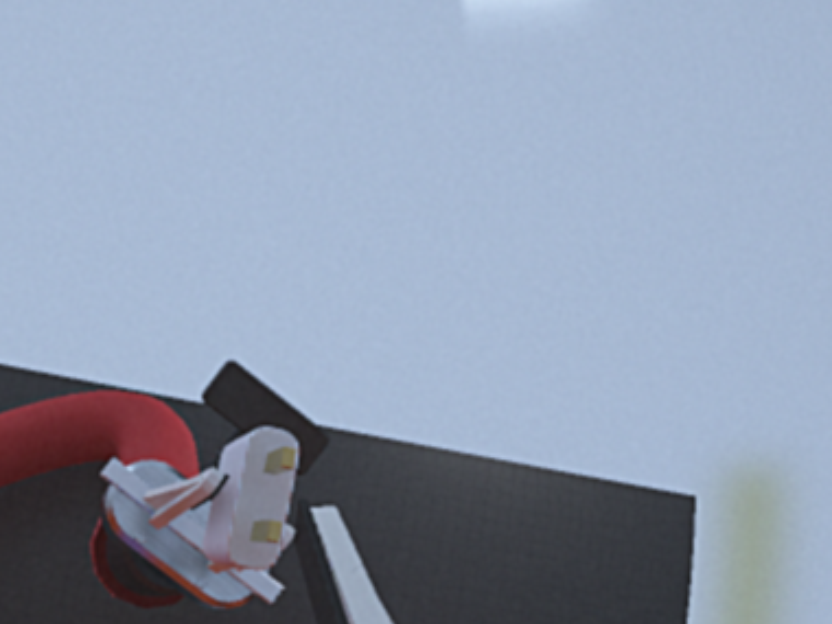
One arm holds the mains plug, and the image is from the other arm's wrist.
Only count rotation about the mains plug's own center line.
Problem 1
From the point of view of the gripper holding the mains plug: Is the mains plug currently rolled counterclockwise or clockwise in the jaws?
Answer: Clockwise
